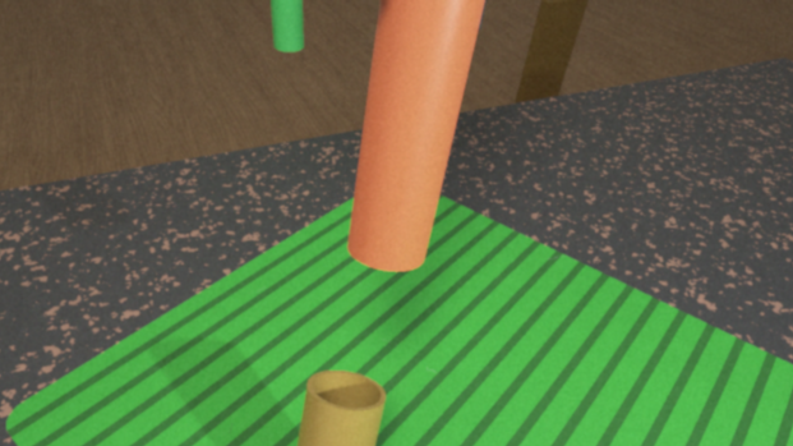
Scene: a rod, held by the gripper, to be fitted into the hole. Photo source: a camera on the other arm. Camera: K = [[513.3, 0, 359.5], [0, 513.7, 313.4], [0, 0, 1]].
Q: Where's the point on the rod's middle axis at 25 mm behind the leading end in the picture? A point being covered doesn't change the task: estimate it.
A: (396, 191)
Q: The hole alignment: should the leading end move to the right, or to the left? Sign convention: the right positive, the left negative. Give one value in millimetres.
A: -5
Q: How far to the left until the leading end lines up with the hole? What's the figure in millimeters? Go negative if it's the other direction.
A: 5
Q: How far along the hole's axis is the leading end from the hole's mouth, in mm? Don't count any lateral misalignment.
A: 67 mm
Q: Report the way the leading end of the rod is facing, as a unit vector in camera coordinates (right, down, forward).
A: [-0.13, 0.81, 0.57]
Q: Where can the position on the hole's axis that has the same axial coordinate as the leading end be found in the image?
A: (374, 245)
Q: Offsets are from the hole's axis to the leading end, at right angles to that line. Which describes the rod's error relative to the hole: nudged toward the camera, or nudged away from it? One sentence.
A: It's nudged toward the camera.
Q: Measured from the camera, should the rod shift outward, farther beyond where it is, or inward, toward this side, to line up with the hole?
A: Outward
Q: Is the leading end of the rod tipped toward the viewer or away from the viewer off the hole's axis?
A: away
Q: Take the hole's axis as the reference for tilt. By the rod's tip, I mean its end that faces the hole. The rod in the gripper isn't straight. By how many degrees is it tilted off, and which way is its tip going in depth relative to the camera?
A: 15°, tip away from the camera
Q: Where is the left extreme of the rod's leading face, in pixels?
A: (347, 244)
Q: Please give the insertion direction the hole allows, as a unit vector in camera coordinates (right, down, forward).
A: [-0.18, 0.92, 0.34]
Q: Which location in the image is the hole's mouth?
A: (346, 389)
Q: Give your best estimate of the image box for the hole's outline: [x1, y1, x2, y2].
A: [312, 372, 381, 407]
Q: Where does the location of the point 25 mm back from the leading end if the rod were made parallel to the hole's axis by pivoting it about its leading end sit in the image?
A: (398, 188)
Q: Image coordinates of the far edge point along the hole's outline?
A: (350, 373)
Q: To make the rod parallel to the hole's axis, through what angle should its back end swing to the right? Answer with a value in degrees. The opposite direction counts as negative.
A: 1
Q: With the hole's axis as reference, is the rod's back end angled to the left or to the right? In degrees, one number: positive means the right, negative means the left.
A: -1
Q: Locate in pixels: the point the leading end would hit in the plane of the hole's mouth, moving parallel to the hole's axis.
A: (356, 397)
